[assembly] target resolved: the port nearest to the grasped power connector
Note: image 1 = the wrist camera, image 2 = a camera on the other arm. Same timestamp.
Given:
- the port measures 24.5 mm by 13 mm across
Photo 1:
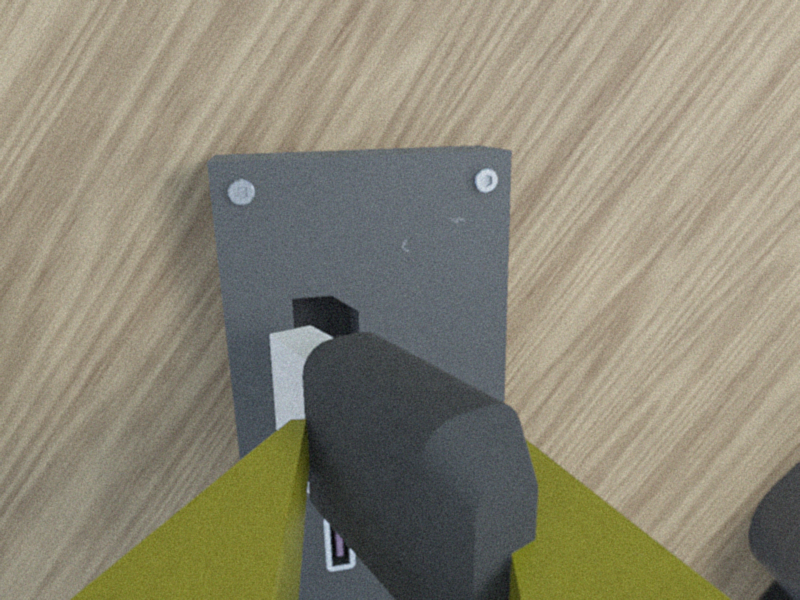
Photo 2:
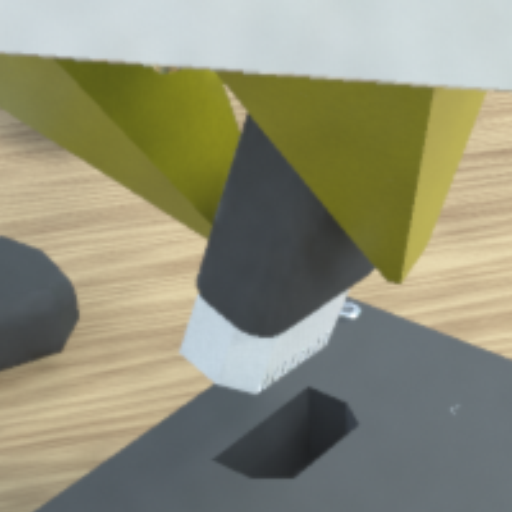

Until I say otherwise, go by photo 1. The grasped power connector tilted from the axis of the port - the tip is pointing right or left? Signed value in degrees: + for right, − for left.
-21

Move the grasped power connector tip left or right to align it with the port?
Right

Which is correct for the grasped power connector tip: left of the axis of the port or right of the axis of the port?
Left
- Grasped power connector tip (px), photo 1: (306, 390)
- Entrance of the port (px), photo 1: (328, 353)
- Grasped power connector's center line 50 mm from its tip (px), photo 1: (493, 541)
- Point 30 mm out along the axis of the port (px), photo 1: (347, 423)
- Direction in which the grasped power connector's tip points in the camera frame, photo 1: [-0.55, -0.23, 0.81]
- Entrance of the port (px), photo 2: (294, 436)
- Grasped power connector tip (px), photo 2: (261, 344)
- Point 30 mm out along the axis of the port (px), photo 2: (289, 268)
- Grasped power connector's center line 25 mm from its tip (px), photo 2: (307, 223)
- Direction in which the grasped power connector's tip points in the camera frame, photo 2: [-0.30, 0.58, 0.76]
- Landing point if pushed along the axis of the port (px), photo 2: (265, 425)
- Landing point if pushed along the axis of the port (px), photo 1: (301, 358)
